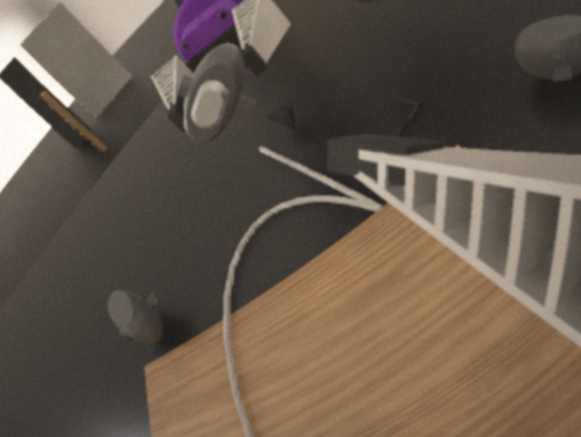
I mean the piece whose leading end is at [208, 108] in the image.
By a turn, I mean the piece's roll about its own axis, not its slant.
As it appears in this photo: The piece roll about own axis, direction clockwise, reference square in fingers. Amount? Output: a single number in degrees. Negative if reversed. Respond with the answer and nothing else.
-31
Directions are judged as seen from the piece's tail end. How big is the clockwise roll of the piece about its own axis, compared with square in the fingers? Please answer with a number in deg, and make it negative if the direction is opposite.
31
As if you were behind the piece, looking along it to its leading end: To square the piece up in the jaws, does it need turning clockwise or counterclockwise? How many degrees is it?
31 degrees counterclockwise
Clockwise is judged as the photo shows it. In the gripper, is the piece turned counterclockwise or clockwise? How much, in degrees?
31 degrees counterclockwise
